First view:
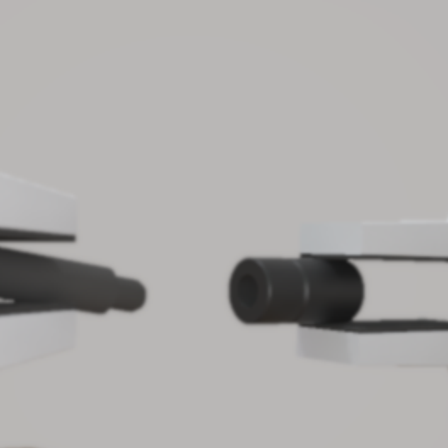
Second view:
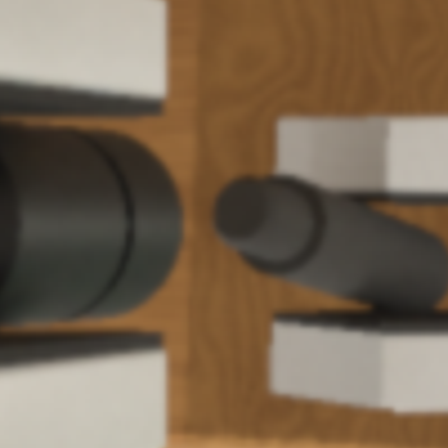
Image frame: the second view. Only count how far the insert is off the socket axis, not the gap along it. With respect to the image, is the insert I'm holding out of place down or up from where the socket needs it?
up

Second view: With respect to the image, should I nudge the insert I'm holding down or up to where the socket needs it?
down

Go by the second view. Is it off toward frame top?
Yes

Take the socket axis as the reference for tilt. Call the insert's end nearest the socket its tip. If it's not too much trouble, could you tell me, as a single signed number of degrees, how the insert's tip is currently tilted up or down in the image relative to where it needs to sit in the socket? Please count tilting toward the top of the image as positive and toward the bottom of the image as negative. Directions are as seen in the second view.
+8°

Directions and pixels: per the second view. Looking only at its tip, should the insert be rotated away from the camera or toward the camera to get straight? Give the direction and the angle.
Toward the camera, 3°

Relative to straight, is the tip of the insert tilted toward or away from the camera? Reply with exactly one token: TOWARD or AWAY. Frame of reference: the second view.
AWAY
